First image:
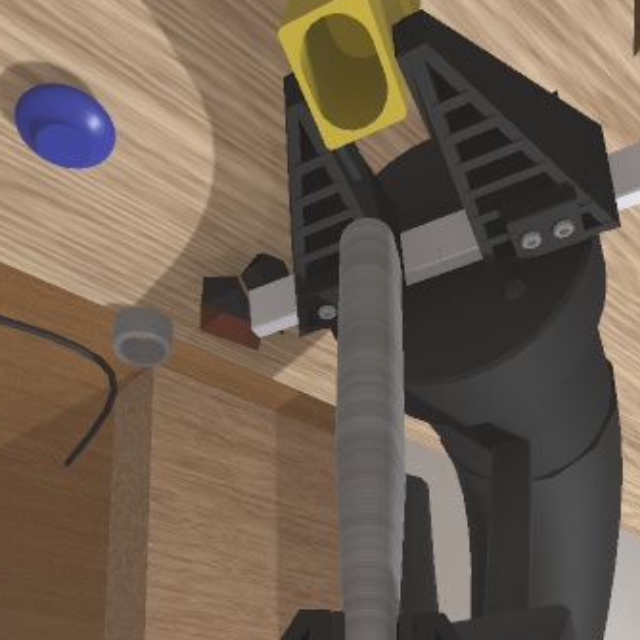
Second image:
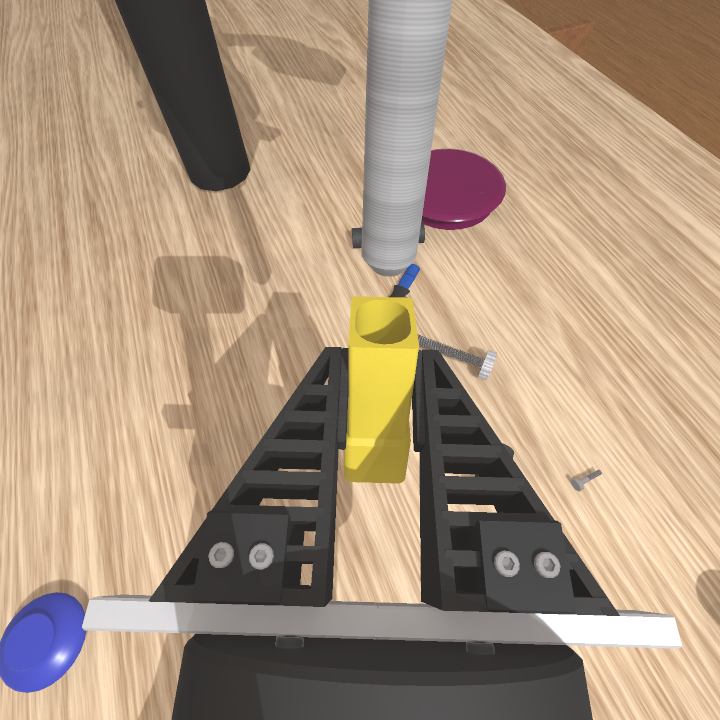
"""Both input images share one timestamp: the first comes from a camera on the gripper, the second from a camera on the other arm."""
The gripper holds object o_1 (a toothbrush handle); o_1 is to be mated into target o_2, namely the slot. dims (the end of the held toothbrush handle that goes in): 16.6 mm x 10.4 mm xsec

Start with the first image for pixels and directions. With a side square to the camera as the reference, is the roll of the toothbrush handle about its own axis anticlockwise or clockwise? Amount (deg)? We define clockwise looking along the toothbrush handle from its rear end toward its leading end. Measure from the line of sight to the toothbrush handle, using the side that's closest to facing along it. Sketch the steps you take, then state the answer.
Across its leading end, its midline runs from (356, 245) to (386, 238)
Square to the camera, that would run from (355, 242) to (386, 241)
So it's rolled about 14° anticlockwise
Answer: Anticlockwise, 14°
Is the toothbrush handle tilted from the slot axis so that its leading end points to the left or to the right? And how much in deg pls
Left, 4°
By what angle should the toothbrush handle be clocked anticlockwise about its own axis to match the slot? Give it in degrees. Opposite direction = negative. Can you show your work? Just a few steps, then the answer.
Across its leading end, its midline runs from (356, 245) to (386, 238)
Matched to the slot, that would run from (356, 247) to (385, 236)
So it's rolled about 8° clockwise
Answer: 8
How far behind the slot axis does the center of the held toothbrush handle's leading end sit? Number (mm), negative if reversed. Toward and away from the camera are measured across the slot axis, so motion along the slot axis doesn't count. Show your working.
The first image: leading end at (371, 241), slot at (344, 74)
The second image: leading end at (389, 261), slot at (382, 320)
Let g be the gap along the axis, d the offset away from the first image's camera, and s the offset to the right in the first image
s ≈ 9.6 mm
In the first image it looks 26.0 mm out along the axis: 0.38 g + 0.92 d - 0.06 s = 26.0
In the second image it looks 11.8 mm out along the axis: 0.82 g - 0.51 d - 0.26 s = 11.8
Solving: g = 28.2 mm, d = 17.3 mm
Answer: 17.3
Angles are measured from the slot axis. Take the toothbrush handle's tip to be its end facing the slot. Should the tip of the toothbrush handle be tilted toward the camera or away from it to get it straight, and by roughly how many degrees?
Away from the camera, 6°
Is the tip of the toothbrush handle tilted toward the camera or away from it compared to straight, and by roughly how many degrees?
Toward the camera, 6°
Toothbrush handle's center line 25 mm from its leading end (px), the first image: (371, 332)
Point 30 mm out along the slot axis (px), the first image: (331, 150)
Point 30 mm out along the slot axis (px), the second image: (389, 214)
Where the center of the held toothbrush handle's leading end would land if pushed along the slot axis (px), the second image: (382, 367)
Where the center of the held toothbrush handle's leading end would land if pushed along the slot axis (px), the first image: (378, 169)
